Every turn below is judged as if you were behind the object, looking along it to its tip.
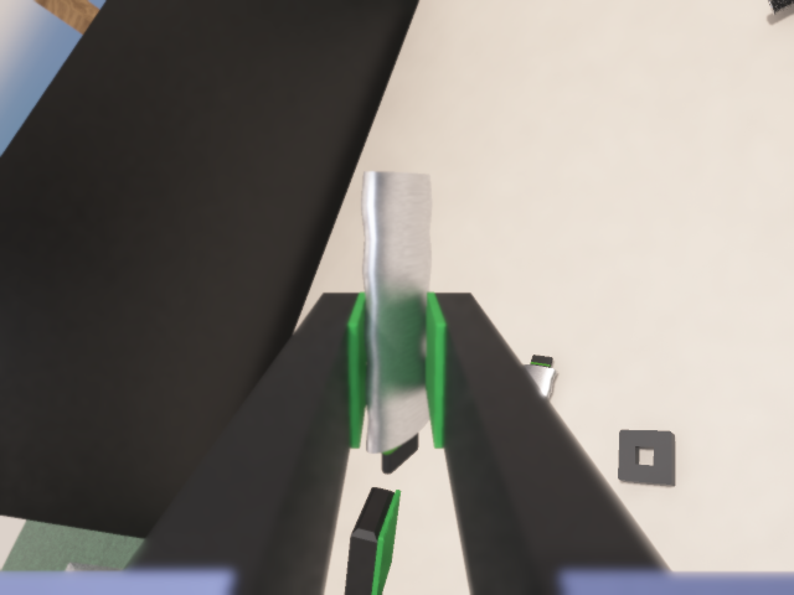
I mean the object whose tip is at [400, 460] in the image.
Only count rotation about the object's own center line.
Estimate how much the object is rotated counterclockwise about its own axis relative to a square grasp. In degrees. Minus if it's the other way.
-31
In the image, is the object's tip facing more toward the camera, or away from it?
away
